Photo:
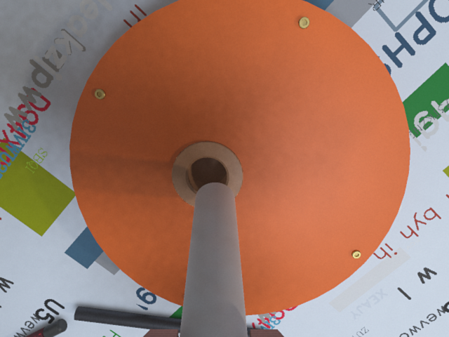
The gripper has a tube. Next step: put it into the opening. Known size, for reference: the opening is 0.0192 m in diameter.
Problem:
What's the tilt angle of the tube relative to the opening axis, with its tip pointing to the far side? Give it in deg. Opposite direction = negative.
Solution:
-9.3

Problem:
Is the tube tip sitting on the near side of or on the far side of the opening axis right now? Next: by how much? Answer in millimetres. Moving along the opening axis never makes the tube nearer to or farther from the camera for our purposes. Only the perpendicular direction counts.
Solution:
far side, 5.7 mm

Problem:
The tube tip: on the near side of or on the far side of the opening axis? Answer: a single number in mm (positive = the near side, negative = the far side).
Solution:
-5.7
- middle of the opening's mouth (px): (207, 177)
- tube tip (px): (215, 199)
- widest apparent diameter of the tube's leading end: 39 px
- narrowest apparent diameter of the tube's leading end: 33 px
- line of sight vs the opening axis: 19.4°
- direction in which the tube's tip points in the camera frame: [-0.03, -0.47, 0.88]
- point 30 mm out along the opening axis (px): (201, 201)
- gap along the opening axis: 12.2 mm
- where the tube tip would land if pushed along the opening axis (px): (216, 189)
